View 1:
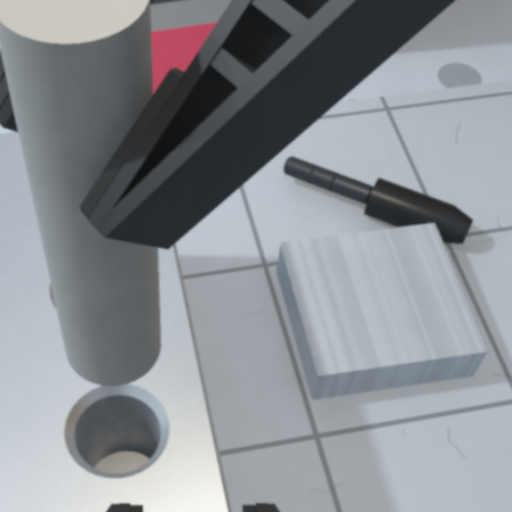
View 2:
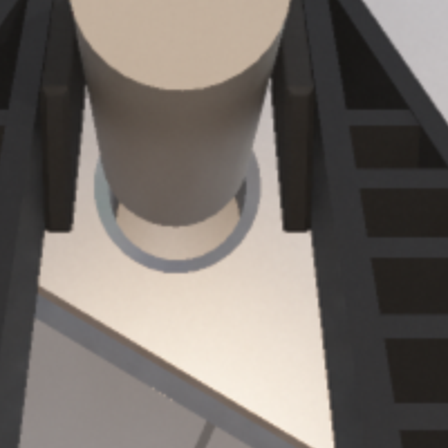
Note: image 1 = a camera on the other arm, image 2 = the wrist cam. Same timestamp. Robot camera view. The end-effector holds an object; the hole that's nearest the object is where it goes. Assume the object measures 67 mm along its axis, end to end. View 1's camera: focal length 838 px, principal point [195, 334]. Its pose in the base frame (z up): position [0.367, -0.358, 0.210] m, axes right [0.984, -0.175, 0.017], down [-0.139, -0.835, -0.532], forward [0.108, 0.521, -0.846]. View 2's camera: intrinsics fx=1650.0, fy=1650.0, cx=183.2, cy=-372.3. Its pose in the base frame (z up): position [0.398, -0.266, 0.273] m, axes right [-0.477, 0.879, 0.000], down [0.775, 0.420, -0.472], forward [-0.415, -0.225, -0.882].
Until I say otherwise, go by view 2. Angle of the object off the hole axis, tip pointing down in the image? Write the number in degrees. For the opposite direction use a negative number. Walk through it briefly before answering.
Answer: Tip at [174, 148]
50 mm back along its center line: [178, 35]
If it were straight, that would be at [172, 30]
The difference has a component of 5.0 px down in the image
At about 12.19 px/mm, that's 5.0 / 12.19 = 0.4 mm
Its top leans asin(0.4 / 50) = 0° that way
Answer: 0
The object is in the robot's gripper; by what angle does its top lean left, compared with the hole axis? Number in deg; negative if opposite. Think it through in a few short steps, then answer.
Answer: Tip at [174, 148]
50 mm back along its center line: [178, 35]
If it were straight, that would be at [172, 30]
The difference has a component of 6.4 px right
At about 12.22 px/mm, that's 6.4 / 12.22 = 0.5 mm
Its top leans asin(0.5 / 50) = 1° that way, so its tip points left
Answer: -1
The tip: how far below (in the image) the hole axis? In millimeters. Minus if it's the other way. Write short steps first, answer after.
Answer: Tip at [174, 148], hole at [177, 184]
Gap along the axis ≈ 31.2 mm
Pushed straight in, it lands at [176, 196]
Its miss has a component of 12.2 px down in the image
Scale that way ≈ 8.31 px/mm
Offset = 12.2 / 8.31 = 1.5 mm
Answer: +1.5
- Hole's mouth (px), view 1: [117, 429]
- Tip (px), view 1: [113, 344]
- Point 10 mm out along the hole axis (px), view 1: [113, 406]
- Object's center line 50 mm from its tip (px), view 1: [85, 120]
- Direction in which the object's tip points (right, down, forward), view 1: [-0.02, 0.54, 0.84]
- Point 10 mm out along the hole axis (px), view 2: [177, 170]
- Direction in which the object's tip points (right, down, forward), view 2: [-0.01, 0.46, 0.89]
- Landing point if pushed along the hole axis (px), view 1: [123, 425]
